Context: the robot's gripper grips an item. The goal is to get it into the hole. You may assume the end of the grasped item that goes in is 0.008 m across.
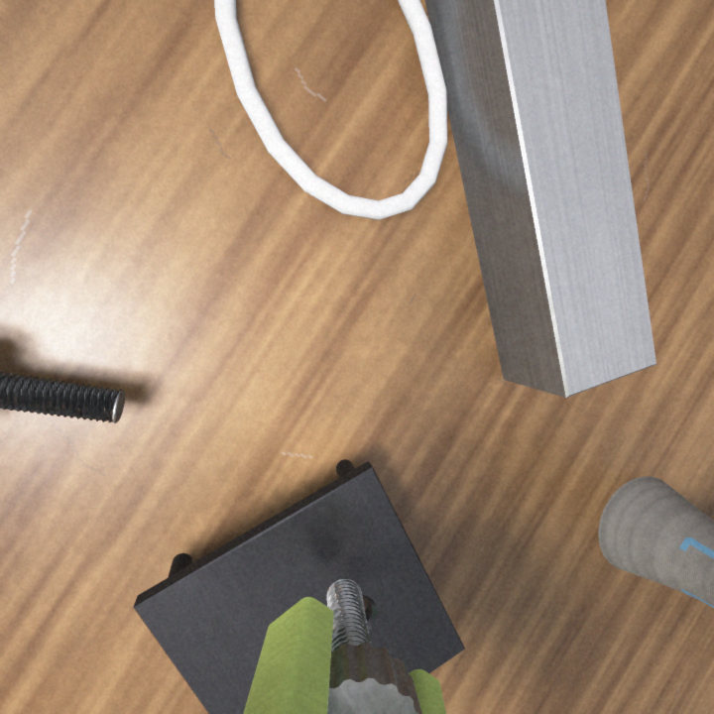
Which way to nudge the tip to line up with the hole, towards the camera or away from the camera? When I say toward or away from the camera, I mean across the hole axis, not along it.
away

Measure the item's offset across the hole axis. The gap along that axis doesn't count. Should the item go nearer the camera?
No

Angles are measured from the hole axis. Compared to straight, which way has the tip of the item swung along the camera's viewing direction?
Away from the camera

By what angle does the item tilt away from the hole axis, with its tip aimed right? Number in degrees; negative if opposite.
8
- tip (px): [344, 594]
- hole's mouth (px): [356, 615]
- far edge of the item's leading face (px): [349, 610]
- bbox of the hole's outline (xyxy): [338, 599, 373, 632]
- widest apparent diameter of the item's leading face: 35 px
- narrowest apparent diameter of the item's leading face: 33 px
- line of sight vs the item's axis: 31°
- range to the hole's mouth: 12.6 cm
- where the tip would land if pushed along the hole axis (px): [335, 570]
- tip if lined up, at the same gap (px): [366, 643]
